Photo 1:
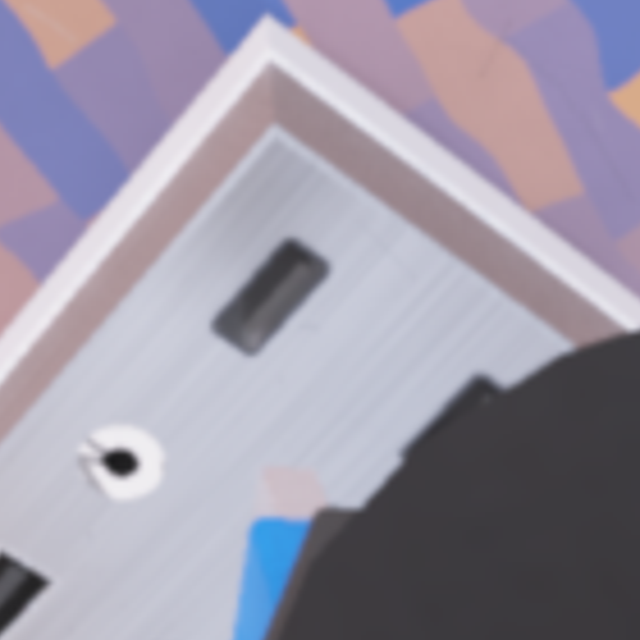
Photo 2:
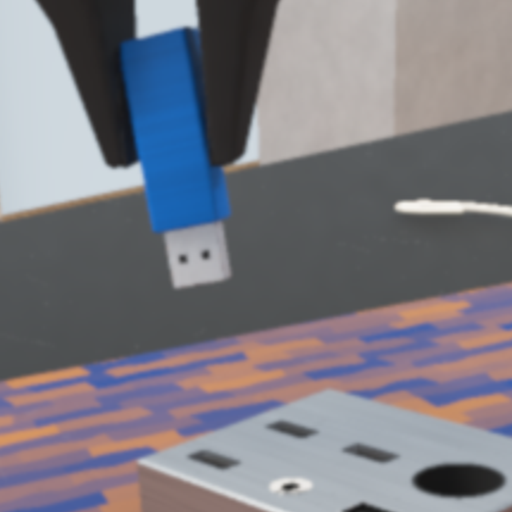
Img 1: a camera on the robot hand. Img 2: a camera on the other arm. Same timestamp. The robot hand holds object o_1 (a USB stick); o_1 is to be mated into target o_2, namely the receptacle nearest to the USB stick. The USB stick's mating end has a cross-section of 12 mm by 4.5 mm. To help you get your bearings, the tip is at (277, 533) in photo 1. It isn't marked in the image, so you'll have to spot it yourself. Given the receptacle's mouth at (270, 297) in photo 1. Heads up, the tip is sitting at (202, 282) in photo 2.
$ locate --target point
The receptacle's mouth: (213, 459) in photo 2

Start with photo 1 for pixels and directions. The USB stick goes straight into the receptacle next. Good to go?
No. Swing the USB stick's tail end 8° left and 8° farther from the camera, pivoting on its tip. Twist it 30° clockwise, as seen from its tail end. Then guide it straight in.
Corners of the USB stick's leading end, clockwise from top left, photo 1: (259, 464), (315, 467), (294, 599), (239, 596)
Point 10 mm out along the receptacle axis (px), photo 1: (272, 345)
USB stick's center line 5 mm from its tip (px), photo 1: (287, 562)
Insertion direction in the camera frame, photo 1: [0.00, -0.37, 0.93]
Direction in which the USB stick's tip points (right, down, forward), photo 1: [-0.13, -0.22, 0.97]
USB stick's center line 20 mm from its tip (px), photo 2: (185, 186)
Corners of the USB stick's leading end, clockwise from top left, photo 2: (174, 288), (181, 285), (231, 276), (224, 279)
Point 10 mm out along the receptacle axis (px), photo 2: (211, 418)
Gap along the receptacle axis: 41 mm
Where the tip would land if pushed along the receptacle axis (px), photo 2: (213, 460)
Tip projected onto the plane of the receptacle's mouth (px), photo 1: (268, 297)

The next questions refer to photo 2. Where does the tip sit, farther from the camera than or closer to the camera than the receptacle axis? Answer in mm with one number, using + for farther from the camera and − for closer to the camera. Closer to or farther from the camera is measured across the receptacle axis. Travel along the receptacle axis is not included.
0

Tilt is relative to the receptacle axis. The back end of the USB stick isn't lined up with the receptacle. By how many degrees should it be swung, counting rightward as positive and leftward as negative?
+7°

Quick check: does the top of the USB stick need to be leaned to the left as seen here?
No.
